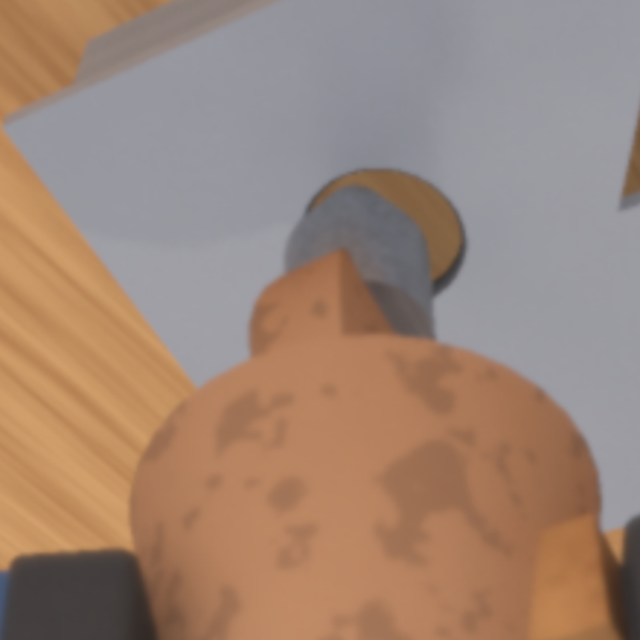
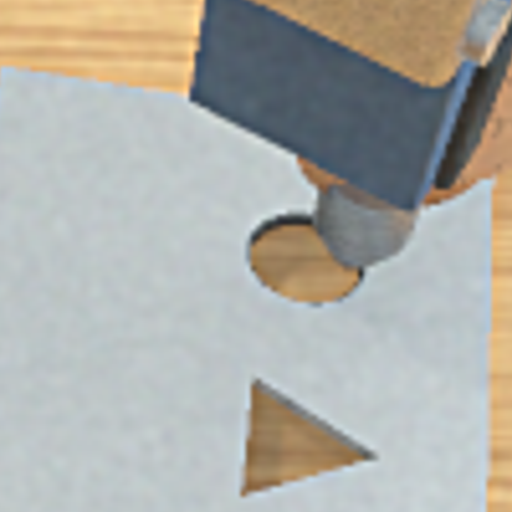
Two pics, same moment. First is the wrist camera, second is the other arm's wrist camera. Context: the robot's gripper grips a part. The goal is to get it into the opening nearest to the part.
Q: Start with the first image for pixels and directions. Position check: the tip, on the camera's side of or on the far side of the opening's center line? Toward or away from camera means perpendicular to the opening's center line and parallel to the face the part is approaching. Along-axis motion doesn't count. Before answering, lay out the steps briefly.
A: The first image: tip at (354, 213), opening at (383, 241)
The second image: tip at (352, 251), opening at (306, 257)
Let g be the gap along the axis, d the offset away from the first image's camera, and s the offset to the right in the first image
s ≈ -2.4 mm
In the first image it looks -1.6 mm out along the axis: 0.61 g + 0.79 d + 0.01 s = -1.6
In the second image it looks 4.4 mm across the axis (right is positive): -0.9 d - 0.43 s = 4.4
Solving: g = 2.3 mm, d = -3.7 mm
Answer: Camera's side
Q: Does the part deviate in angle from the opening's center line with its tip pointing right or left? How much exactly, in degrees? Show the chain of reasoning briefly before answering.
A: Tip at (354, 213)
30 mm back along its center line: (365, 507)
If it were straight, that would be at (306, 520)
The difference has a component of 56.5 px right
At about 16.16 px/mm, that's 56.5 / 16.16 = 3.5 mm
Its tail end leans asin(3.5 / 30) = 7° that way, so its tip points left
Answer: Left, 7°
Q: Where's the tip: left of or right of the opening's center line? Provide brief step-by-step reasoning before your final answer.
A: Tip at (354, 213), opening at (383, 241)
Gap along the axis ≈ 2.3 mm
Pushed straight in, it lands at (357, 194)
Its miss has a component of 32.1 px left
Scale that way ≈ 13.48 px/mm
Offset = 32.1 / 13.48 = 2.4 mm
Answer: Left
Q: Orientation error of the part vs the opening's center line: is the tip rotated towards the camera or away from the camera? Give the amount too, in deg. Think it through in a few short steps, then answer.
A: If it were straight, the part would be seen about 37° from end-on
It's seen about 34° from end-on
Its tail end leans 37 - 34 = 3° towards the camera, so its tip points away from the camera
Answer: Away, 3°
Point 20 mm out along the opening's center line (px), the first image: (356, 430)
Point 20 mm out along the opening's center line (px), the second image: (346, 125)
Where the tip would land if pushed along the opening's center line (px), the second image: (348, 265)
